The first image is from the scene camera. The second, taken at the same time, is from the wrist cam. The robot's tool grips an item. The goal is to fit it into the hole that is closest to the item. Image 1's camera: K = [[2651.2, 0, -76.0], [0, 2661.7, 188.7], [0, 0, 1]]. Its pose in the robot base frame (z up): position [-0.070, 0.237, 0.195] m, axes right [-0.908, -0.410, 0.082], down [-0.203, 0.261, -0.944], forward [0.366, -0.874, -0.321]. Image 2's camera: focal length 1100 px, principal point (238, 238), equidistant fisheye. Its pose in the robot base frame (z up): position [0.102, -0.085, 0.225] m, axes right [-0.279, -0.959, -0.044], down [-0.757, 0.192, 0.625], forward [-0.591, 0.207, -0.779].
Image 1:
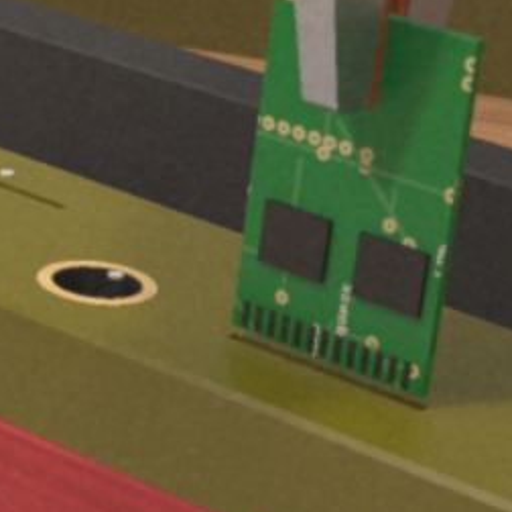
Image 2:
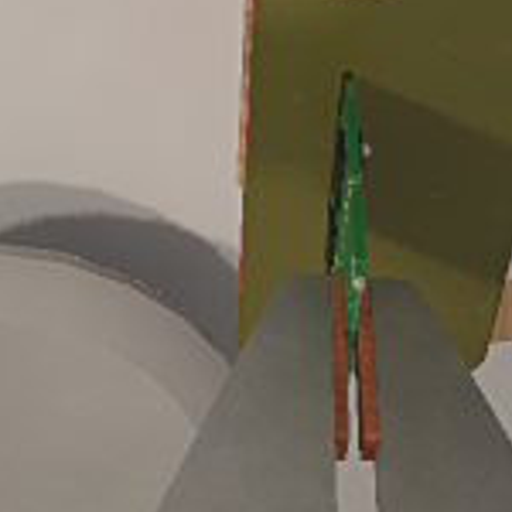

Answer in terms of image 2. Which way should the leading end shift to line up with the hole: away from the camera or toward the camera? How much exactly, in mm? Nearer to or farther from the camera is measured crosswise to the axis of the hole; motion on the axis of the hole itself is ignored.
0 mm

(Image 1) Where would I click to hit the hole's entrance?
(325, 370)

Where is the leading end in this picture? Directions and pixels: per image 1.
(327, 359)

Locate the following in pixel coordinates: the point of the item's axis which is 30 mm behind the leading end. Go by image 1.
(360, 129)

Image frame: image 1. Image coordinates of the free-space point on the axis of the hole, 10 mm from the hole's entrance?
(336, 295)

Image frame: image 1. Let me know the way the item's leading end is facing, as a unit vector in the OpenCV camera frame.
[-0.08, 0.94, 0.33]

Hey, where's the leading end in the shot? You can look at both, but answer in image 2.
(341, 153)

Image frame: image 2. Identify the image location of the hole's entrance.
(340, 148)

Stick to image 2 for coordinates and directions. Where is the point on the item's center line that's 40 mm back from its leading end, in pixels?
(348, 319)

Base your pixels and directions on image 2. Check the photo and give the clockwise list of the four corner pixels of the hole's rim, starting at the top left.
(343, 73), (354, 73), (338, 216), (327, 216)

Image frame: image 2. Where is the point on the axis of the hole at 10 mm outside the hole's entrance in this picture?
(342, 183)

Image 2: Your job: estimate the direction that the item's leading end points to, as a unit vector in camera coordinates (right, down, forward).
[0.05, -0.63, 0.78]

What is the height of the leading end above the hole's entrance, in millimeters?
2 mm

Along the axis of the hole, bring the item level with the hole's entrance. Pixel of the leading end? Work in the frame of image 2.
(340, 148)

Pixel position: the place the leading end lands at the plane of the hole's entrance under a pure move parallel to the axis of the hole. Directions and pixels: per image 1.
(325, 370)
